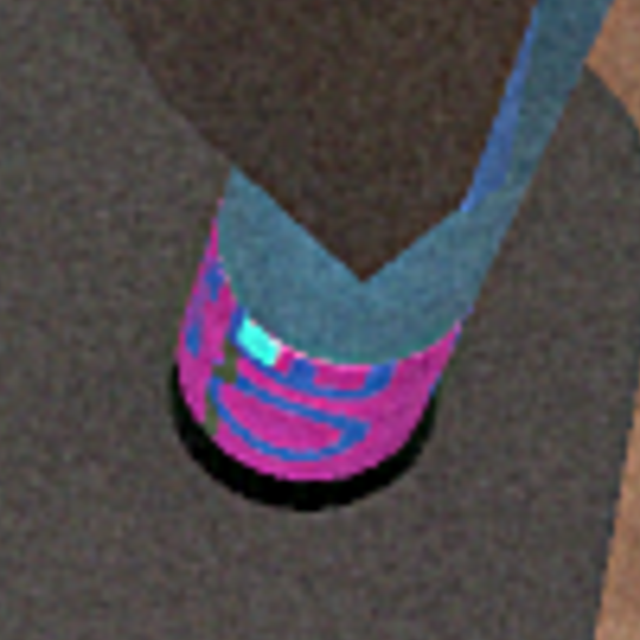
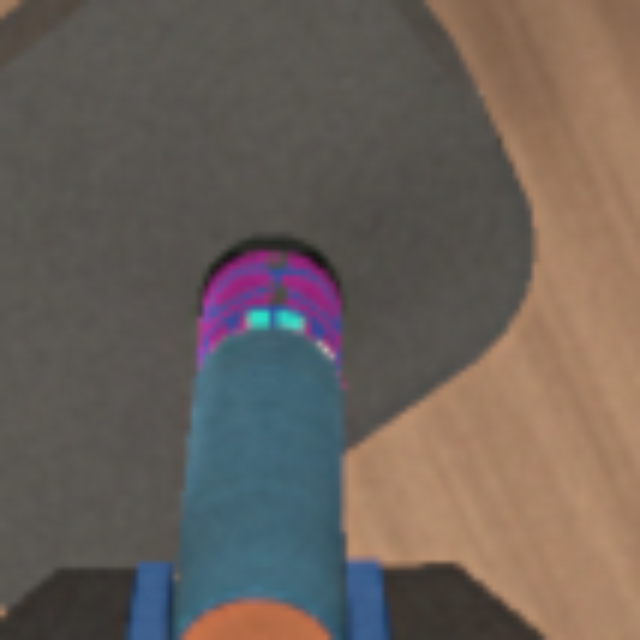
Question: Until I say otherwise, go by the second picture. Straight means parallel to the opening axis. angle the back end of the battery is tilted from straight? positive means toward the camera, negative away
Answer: -10.1°

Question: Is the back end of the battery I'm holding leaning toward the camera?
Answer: No.
